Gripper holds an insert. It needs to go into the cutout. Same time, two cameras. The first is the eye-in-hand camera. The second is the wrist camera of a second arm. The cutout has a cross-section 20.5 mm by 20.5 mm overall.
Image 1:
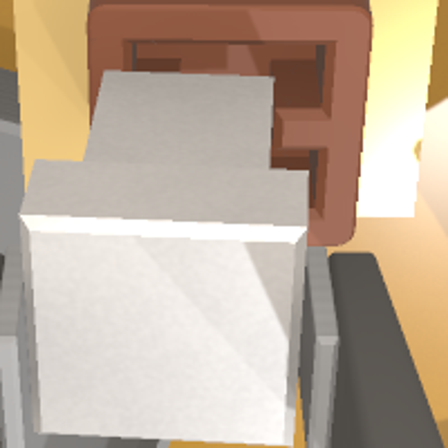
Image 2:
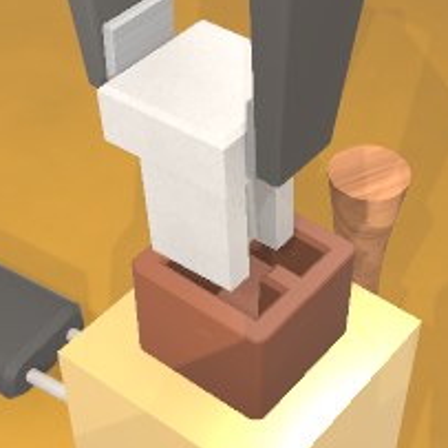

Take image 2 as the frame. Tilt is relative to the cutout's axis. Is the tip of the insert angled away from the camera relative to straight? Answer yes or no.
no
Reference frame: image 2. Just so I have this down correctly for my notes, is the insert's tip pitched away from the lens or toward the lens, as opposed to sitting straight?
Toward
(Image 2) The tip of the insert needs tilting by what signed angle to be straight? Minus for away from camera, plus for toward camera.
-2°
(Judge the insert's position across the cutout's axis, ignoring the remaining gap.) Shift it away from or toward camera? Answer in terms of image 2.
Toward
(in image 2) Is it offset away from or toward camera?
Away
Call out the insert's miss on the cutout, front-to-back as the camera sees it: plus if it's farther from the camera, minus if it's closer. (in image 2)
+2 mm
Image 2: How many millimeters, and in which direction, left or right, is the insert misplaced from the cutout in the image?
4 mm, left
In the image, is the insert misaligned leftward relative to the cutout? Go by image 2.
Yes
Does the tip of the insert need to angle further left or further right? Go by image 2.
Further left
